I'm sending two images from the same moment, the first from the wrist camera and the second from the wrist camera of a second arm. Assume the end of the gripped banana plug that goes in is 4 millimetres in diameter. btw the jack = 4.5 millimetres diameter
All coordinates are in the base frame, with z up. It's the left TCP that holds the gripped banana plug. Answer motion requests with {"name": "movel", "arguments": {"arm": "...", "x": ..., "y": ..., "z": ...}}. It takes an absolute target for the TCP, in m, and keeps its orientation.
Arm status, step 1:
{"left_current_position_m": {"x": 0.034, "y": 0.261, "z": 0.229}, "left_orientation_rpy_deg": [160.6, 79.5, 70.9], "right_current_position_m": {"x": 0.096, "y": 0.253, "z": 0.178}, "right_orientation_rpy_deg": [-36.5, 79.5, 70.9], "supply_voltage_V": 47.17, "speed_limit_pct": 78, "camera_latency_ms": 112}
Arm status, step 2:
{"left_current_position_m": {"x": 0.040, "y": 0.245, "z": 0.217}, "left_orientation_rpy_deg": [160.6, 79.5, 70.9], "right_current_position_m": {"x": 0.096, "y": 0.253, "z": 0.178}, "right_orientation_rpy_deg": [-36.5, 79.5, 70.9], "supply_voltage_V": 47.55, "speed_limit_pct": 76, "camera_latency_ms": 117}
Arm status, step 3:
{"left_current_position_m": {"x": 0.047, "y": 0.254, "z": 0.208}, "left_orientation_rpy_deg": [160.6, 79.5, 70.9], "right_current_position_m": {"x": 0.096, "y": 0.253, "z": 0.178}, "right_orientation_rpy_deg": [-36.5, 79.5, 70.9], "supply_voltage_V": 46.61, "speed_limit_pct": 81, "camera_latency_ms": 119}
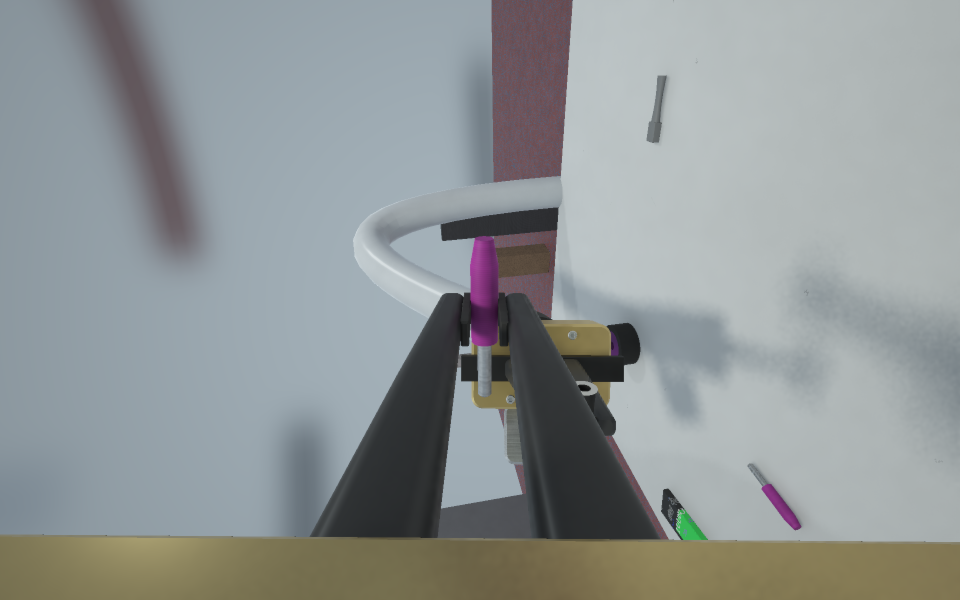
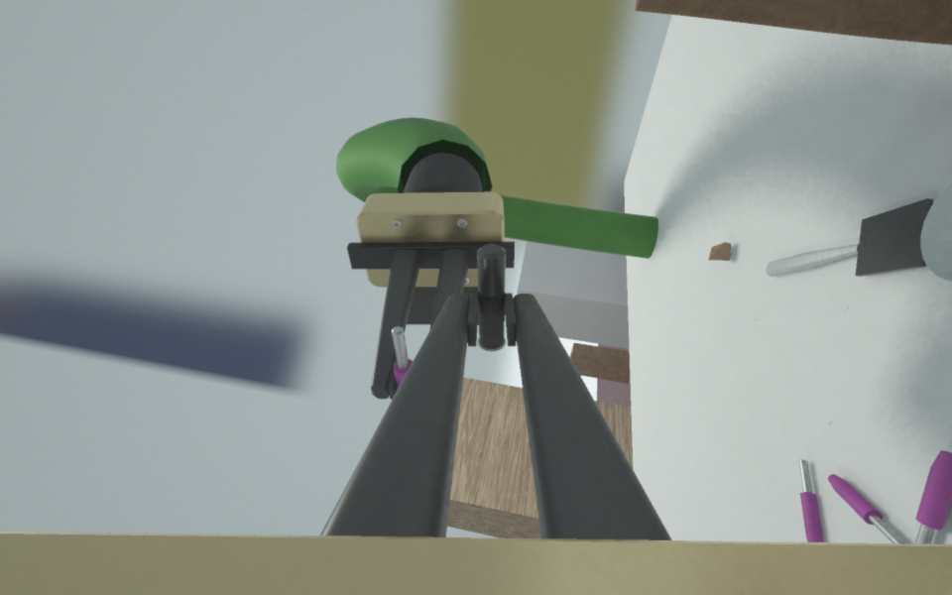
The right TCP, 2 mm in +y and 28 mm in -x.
{"name": "movel", "arguments": {"arm": "right", "x": 0.068, "y": 0.255, "z": 0.178}}
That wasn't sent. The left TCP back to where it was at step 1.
{"name": "movel", "arguments": {"arm": "left", "x": 0.034, "y": 0.261, "z": 0.229}}
